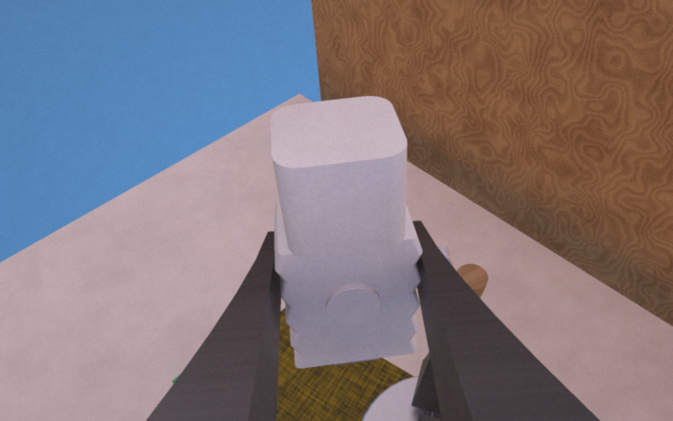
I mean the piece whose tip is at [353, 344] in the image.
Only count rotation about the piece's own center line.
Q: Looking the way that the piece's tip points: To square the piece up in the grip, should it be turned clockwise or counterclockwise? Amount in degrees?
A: 4.1° clockwise
